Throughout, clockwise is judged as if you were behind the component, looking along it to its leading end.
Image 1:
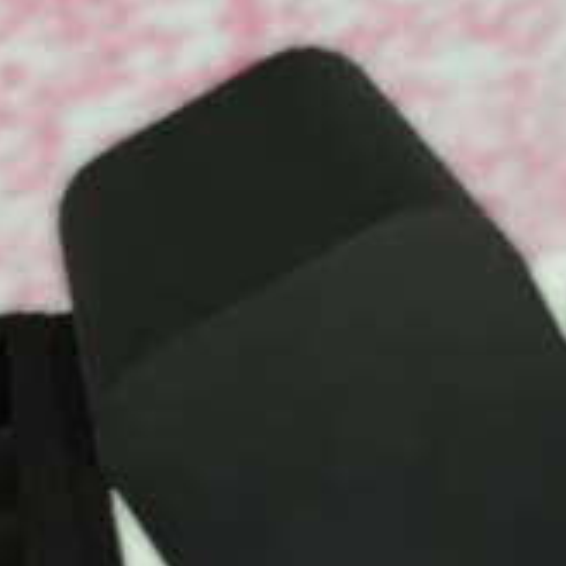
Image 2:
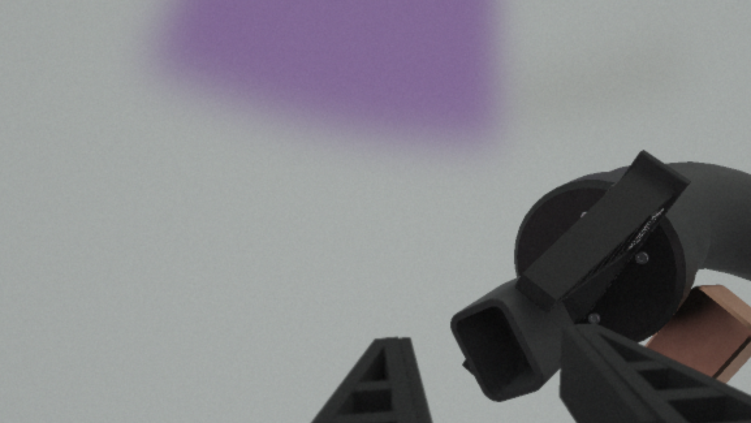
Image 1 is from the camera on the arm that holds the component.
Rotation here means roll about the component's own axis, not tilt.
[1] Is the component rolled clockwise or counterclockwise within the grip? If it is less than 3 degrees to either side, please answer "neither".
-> Counterclockwise
